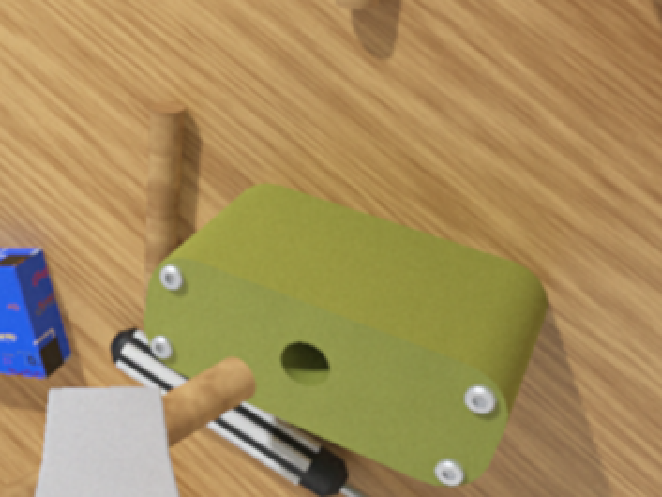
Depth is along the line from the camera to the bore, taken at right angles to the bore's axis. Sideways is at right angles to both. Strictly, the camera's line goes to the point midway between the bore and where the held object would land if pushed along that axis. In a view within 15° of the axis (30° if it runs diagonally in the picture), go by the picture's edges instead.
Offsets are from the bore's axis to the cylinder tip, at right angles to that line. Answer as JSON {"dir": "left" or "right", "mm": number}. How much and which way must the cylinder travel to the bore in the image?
{"dir": "right", "mm": 8.0}
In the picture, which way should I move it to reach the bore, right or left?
right
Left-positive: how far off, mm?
8.0 mm
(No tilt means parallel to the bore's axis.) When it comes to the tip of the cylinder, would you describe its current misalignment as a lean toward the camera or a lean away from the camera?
Toward
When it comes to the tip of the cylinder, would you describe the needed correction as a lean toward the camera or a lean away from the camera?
Away
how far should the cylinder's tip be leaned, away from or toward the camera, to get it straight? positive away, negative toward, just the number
+9°
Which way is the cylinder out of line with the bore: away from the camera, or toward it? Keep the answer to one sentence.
It is out of line toward the camera.
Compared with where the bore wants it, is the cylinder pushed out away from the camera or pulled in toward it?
Pulled in
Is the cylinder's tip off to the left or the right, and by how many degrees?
The right, 16°
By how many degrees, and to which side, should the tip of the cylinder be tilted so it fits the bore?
16° to the left
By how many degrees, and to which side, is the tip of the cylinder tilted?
16° to the right
